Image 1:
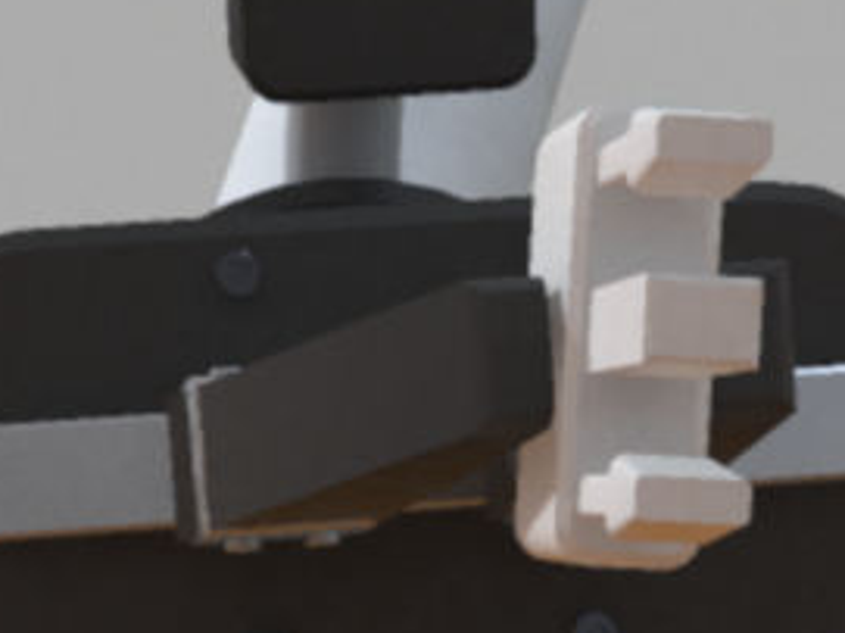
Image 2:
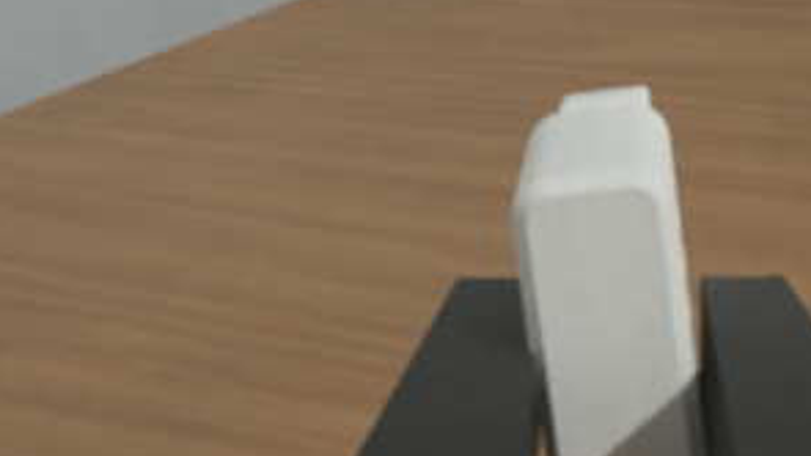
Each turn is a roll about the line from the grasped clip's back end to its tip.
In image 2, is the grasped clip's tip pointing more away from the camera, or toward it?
Away
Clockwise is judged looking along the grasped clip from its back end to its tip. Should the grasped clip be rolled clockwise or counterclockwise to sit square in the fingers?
Clockwise
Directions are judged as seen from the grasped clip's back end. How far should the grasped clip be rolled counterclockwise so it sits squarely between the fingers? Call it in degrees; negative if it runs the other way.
-7
